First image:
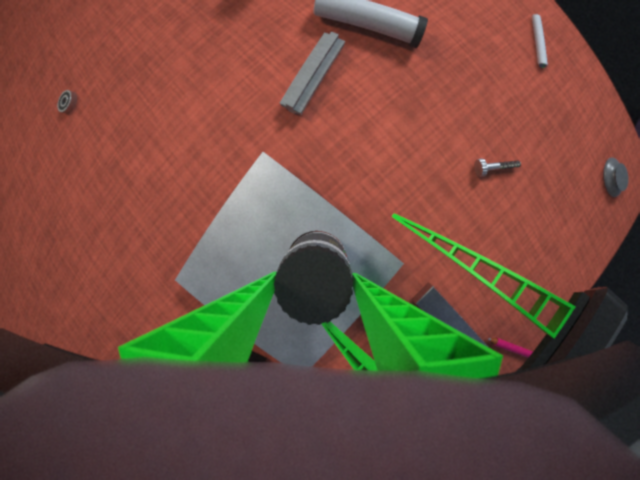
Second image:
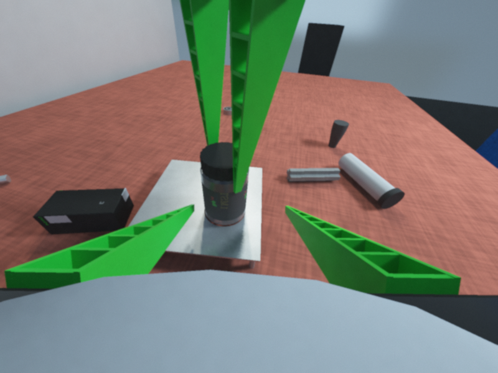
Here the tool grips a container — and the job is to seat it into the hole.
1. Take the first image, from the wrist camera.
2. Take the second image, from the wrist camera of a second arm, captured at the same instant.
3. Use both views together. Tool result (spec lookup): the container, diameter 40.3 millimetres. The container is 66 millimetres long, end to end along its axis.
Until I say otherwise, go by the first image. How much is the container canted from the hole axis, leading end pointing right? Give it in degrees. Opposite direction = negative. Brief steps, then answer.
Leading end at (317, 260)
50 mm back along its center line: (314, 279)
If it were straight, that would be at (314, 279)
The difference has a component of 0.0 px right
At about 1.89 px/mm, that's 0.0 / 1.89 = 0.0 mm
Its tail end leans asin(0.0 / 50) = 0° that way
Answer: 0
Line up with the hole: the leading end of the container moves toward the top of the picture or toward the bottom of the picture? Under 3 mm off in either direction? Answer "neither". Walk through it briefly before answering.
Leading end at (317, 260), hole at (316, 260)
Gap along the axis ≈ 0.2 mm
Pushed straight in, it lands at (317, 260)
Its miss has a component of 0.0 px toward the top of the picture
Scale that way ≈ 1.41 px/mm
Offset = 0.0 / 1.41 = 0.0 mm
Answer: neither
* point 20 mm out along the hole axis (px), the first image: (315, 266)
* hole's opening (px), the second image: (225, 209)
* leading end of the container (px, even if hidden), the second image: (225, 209)
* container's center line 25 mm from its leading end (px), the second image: (225, 191)
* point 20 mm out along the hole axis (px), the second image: (224, 195)
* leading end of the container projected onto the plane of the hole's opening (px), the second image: (225, 209)
